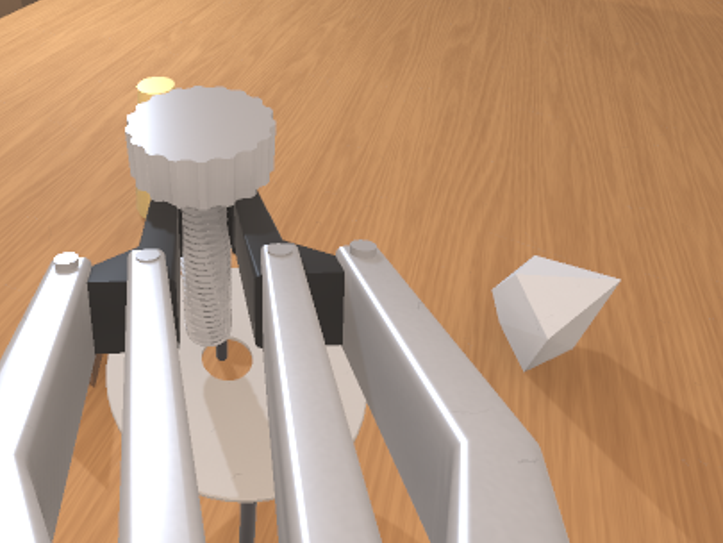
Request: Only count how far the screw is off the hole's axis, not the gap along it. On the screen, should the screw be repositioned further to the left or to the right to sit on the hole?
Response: It should be repositioned further to the right.
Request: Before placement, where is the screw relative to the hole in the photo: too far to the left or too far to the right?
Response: It's too far to the left.
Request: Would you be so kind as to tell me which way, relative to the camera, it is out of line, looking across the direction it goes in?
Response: Away from the camera
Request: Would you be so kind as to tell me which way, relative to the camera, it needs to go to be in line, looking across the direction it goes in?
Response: Toward the camera
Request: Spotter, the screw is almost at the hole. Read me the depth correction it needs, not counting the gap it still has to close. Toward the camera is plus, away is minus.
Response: +4.0 mm
